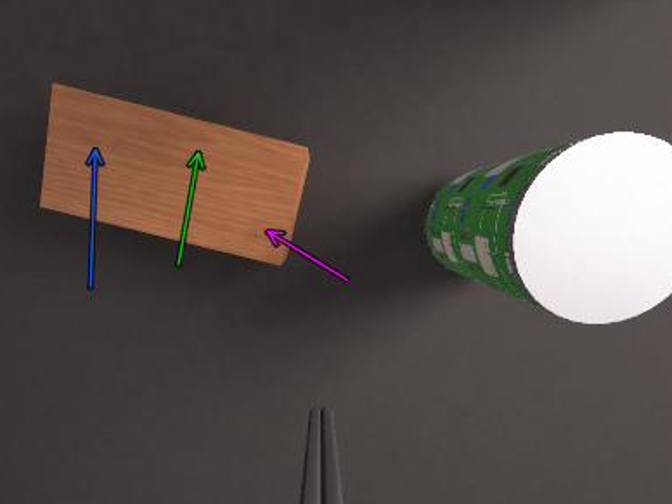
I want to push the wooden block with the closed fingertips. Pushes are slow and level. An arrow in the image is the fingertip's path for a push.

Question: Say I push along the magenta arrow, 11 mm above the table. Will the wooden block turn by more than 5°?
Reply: No
